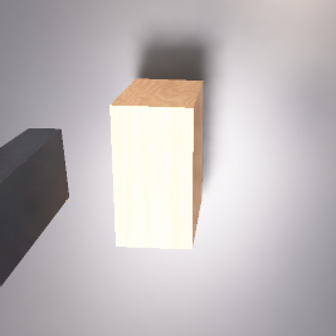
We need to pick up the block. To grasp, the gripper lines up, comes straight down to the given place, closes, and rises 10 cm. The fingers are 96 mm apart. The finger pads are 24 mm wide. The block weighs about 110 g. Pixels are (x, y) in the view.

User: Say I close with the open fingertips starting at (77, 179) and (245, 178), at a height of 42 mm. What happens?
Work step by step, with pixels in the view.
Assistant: Way in: clear.
The fingers overlap it by 6 mm from their tips.
Width at the pads: 44 mm
Once gripped, the pads press on it head-on.
Weight: about 110 g
Center of mass: (162, 158), 3 mm horizontally from the middle of where it's gripped
The pads can hold that.
Answer: It's held firmly, and lifts cleanly.
